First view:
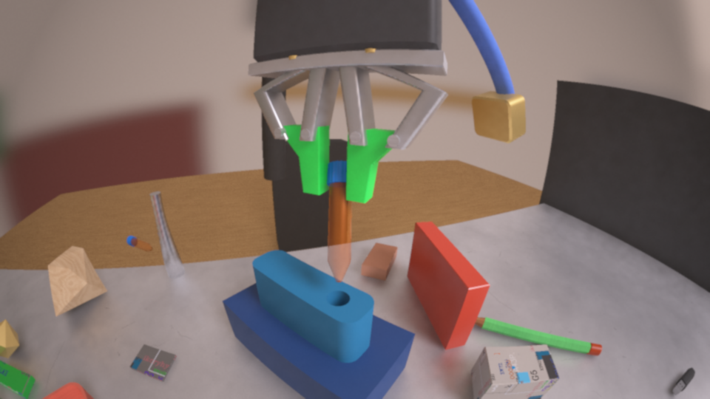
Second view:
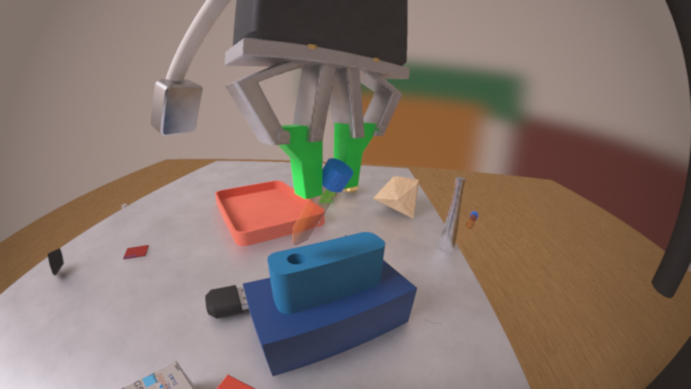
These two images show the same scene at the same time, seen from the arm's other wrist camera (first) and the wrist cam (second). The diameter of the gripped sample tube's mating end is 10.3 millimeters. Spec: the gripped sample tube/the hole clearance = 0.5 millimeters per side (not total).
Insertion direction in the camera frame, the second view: [-0.04, 0.94, 0.34]
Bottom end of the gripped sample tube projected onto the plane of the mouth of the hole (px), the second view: (295, 258)
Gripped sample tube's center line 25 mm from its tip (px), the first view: (339, 226)

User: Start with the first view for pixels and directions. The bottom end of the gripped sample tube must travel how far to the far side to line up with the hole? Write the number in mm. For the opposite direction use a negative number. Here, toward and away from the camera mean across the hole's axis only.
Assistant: 0.2
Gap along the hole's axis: 10.3 mm

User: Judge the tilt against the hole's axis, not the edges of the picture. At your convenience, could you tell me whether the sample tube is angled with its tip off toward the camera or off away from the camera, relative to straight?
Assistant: Toward

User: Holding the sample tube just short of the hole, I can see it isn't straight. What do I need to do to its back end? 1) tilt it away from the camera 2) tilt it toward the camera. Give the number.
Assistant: 2
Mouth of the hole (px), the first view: (338, 298)
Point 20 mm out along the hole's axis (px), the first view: (338, 263)
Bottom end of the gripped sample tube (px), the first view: (338, 281)

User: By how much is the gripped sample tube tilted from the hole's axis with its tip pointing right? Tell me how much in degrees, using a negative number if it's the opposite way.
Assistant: -0.7

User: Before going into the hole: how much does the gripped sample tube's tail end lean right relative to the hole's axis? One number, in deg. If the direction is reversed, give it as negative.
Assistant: 0.7
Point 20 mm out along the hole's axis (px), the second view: (294, 228)
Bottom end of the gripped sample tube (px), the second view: (294, 243)
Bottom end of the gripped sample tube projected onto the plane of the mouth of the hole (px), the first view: (338, 298)
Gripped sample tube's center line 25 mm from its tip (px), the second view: (313, 212)
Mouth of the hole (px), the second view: (296, 258)
